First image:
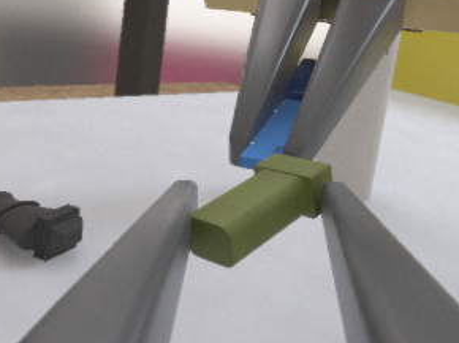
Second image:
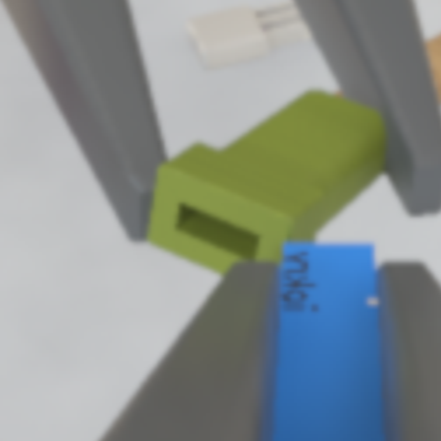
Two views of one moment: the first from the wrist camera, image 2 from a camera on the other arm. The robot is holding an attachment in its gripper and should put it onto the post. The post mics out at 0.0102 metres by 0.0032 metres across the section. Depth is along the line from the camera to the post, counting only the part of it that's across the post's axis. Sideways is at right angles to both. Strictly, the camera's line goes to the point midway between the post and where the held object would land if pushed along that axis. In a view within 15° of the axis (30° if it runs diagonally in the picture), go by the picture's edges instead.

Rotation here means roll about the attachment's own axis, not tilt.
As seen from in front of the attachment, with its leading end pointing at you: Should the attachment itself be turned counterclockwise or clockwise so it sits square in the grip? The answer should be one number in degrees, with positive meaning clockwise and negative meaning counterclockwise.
-10
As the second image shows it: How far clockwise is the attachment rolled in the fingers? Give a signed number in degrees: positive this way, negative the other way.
10
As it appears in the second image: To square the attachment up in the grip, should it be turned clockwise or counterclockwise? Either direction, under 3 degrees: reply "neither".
counterclockwise
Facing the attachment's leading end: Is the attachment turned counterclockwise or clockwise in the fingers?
clockwise
